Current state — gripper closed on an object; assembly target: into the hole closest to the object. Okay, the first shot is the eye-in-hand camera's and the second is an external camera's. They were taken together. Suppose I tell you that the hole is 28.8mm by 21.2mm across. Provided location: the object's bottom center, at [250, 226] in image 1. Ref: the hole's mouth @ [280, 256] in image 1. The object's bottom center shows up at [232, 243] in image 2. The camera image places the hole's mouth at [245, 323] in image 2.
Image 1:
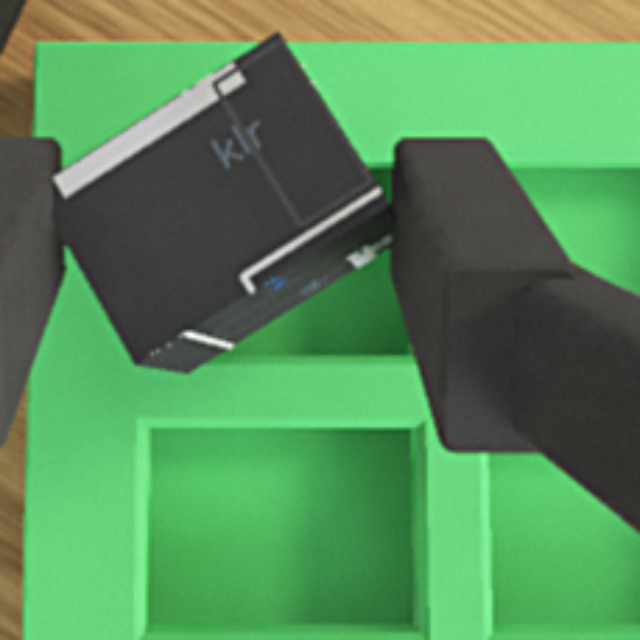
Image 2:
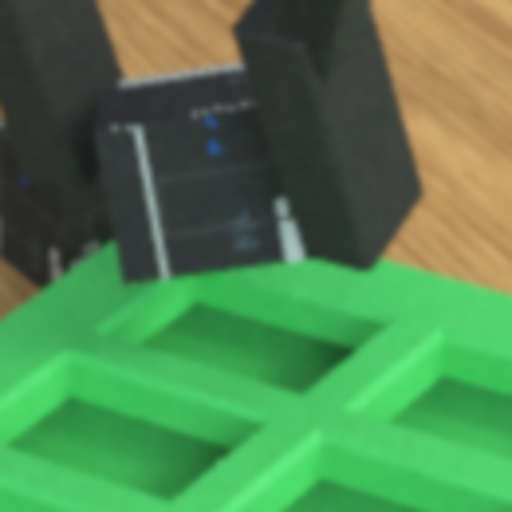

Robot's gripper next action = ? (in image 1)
Swing the object's top 11° to the right, pivoting on its bottom. Turn it 31° clockwise, as seen from its top. Move the object 3.3 mm to the right and 2.3 mm toward the bottom of the picture. Then slide it straight in.
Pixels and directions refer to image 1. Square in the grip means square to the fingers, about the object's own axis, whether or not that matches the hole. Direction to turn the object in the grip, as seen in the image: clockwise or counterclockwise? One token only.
clockwise
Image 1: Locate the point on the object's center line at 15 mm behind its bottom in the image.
[220, 205]
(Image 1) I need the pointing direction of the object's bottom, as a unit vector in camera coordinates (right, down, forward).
[0.19, 0.18, 0.96]
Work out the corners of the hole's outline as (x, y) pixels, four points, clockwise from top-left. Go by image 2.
[103, 329], [195, 261], [389, 317], [299, 389]
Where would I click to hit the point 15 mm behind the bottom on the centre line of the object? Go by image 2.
[212, 132]
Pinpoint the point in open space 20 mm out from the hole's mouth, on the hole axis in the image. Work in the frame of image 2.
[243, 182]
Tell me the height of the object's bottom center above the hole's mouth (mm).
9.5
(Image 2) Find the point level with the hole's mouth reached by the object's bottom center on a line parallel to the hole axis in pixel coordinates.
[233, 309]
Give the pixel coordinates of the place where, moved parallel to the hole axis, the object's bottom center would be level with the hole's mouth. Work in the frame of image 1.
[250, 235]
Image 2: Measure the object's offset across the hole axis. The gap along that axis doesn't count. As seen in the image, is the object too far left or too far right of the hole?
Too far left
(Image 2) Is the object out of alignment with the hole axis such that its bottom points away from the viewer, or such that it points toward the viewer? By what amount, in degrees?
8° toward
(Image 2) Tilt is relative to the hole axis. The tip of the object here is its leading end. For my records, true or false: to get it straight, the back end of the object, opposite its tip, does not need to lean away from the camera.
True
